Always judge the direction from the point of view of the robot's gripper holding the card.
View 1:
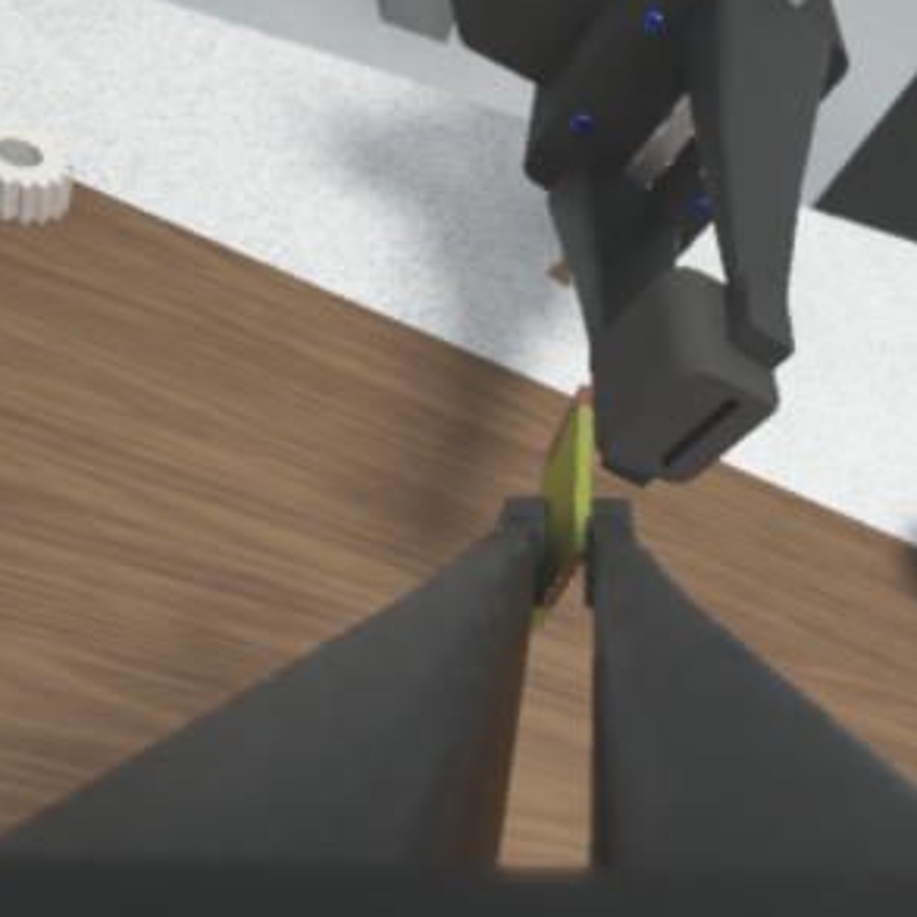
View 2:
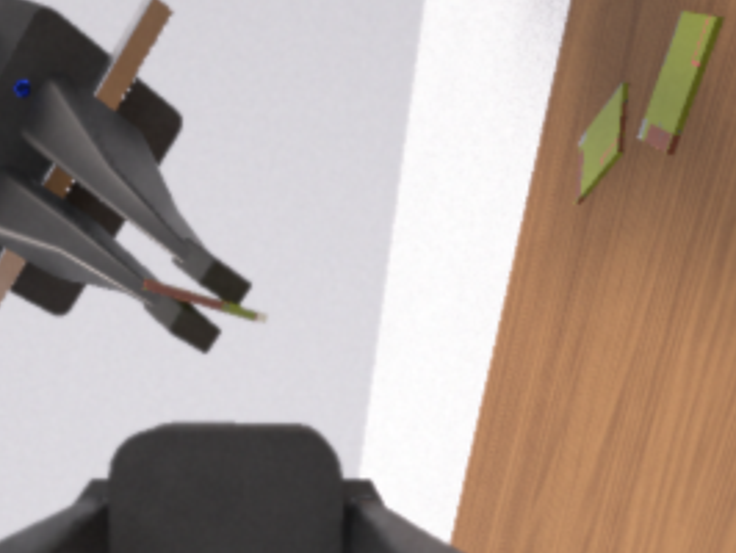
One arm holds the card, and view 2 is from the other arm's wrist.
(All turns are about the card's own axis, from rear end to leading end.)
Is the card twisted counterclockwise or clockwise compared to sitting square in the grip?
clockwise
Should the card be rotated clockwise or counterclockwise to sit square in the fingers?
counterclockwise
